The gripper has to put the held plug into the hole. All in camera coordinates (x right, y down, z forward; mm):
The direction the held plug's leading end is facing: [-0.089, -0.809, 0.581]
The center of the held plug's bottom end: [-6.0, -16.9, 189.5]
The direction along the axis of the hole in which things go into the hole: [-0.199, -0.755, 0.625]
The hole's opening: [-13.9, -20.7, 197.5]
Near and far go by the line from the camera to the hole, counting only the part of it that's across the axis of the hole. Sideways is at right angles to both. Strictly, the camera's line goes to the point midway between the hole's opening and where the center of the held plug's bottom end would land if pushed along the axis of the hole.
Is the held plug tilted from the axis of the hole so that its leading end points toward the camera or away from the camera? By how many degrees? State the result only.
Toward, 3 degrees

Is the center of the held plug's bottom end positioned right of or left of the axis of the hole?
Right

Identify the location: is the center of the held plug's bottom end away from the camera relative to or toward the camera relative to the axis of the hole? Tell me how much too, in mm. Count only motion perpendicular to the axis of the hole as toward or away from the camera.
Toward, 3 mm

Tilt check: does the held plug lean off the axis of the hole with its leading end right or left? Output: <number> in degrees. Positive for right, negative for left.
+7
